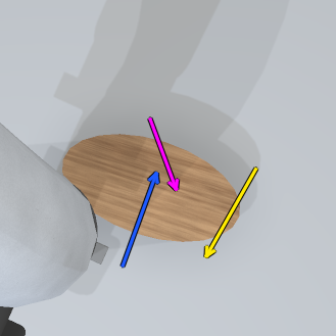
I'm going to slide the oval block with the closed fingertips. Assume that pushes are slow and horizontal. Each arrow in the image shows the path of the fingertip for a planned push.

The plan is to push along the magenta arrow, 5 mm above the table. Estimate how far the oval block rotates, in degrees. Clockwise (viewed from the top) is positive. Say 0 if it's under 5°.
24
